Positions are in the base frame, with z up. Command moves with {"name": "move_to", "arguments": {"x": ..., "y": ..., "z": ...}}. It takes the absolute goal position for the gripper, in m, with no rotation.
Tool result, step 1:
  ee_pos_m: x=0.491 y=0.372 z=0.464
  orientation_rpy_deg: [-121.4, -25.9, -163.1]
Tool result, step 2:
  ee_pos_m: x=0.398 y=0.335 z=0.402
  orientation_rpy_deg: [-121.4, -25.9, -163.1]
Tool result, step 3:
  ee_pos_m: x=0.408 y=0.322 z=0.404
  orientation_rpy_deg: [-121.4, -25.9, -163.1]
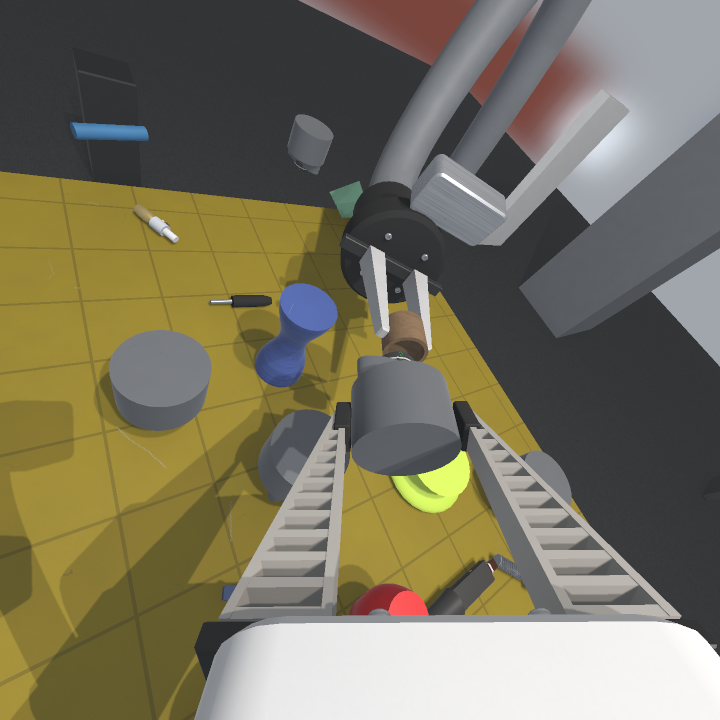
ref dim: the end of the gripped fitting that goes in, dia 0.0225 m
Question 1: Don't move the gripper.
{"name": "move_to", "arguments": {"x": 0.408, "y": 0.322, "z": 0.404}}

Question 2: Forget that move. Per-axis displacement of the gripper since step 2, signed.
x=0.010 y=-0.013 z=0.002
